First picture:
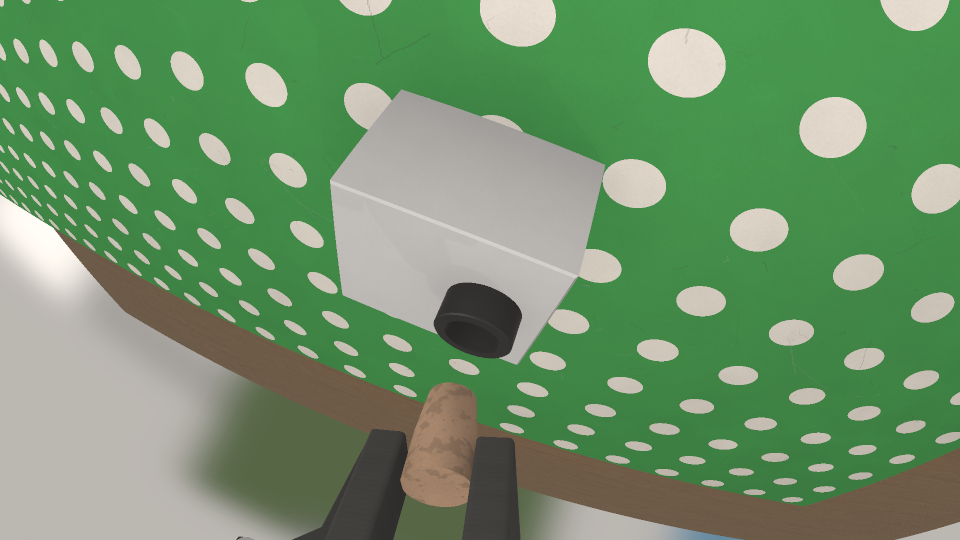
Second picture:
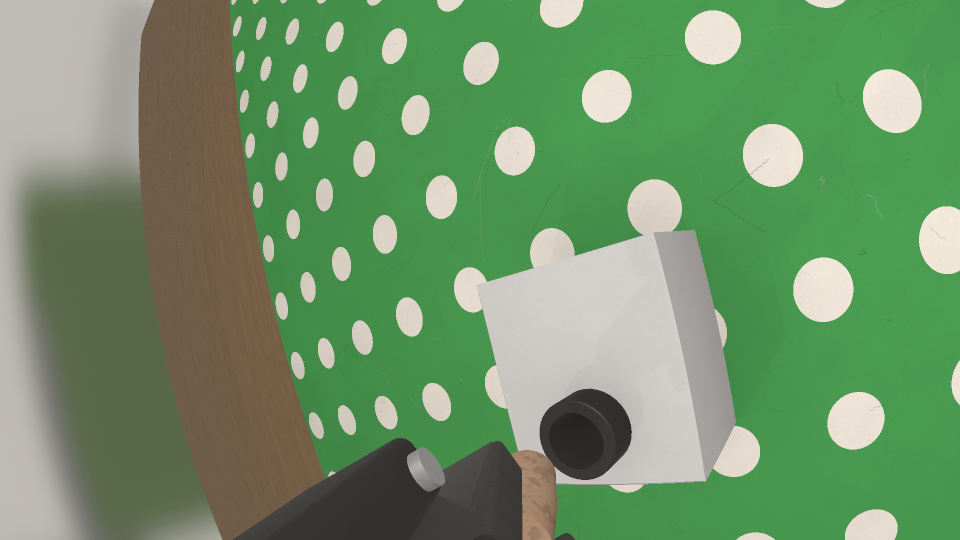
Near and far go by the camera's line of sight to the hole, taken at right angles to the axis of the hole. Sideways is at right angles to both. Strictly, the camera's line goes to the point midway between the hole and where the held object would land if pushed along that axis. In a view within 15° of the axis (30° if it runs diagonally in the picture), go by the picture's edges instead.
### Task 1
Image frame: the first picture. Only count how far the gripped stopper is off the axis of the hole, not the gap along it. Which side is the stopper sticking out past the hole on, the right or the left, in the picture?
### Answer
right
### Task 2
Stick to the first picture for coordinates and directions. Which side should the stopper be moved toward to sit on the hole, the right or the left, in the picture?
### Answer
left
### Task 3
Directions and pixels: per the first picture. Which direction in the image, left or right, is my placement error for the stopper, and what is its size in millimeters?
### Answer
Right, 1 mm
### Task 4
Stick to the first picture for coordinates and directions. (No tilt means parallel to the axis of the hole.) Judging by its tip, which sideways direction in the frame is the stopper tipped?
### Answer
Left
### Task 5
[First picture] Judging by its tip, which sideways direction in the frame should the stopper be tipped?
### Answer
Right
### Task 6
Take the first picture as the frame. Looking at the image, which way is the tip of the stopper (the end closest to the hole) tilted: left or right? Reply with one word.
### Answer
left
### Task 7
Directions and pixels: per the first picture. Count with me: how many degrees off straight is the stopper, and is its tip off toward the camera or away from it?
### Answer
25 degrees, away from the camera.
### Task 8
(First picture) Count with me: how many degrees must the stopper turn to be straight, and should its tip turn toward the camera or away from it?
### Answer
25 degrees, toward the camera.
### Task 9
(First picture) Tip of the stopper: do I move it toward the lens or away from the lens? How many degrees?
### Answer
Toward the lens, 25°
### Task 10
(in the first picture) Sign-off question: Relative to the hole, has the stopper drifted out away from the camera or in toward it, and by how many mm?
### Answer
Out away from the camera, 3 mm
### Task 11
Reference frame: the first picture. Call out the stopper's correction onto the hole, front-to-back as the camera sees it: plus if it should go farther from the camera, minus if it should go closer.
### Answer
-3 mm
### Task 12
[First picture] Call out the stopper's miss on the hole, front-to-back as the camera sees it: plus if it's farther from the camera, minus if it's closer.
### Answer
+3 mm
